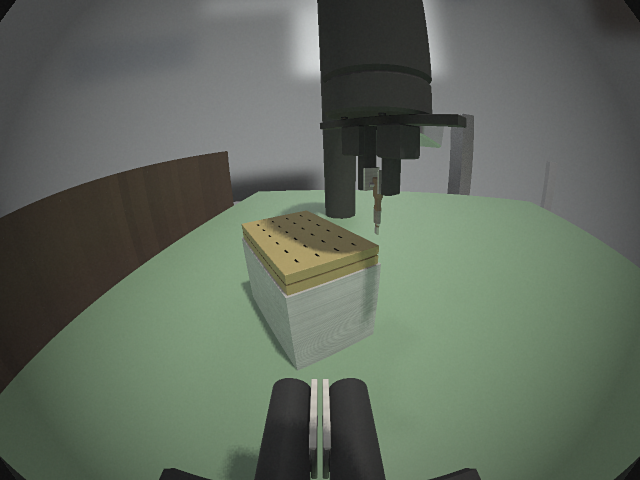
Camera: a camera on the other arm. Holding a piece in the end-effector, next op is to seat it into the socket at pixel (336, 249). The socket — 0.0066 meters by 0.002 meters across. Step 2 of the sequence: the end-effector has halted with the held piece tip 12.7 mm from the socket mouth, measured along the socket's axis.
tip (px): [376, 233]
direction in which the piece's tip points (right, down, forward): [0.04, 0.92, 0.39]
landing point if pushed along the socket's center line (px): [375, 248]
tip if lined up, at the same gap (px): [335, 234]

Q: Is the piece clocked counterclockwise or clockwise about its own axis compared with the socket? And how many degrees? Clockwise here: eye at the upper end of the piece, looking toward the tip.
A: Hard to tell from this view: probably between 49.0° clockwise and 9.0° counterclockwise. I'd look again from closer, or from another side.
